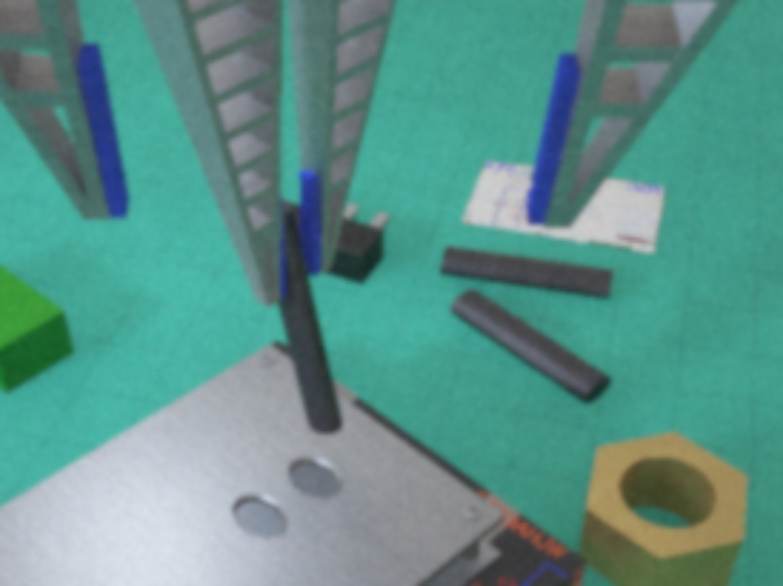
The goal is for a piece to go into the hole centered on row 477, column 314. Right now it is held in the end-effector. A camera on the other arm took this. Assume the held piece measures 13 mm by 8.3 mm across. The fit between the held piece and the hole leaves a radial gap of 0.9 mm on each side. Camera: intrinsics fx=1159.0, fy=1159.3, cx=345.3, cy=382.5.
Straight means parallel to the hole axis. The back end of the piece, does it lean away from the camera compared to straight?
Yes
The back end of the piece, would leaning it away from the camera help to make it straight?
No
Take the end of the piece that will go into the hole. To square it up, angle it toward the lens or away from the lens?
Away from the lens
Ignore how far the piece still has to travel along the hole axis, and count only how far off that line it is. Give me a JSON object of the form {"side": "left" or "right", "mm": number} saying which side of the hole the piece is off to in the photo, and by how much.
{"side": "right", "mm": 3}
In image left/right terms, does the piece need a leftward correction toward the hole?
Yes
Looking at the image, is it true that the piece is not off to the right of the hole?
No
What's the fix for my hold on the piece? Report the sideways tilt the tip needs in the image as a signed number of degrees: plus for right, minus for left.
-10°
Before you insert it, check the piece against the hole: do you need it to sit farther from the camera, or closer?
Closer
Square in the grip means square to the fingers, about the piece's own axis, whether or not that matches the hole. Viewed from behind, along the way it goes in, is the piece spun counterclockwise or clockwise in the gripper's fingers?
clockwise
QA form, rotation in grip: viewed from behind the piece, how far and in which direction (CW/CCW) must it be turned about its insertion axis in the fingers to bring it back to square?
23° CCW
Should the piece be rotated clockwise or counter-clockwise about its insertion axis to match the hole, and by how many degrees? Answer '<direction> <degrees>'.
counter-clockwise 19
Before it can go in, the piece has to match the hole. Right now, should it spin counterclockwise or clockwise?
counterclockwise
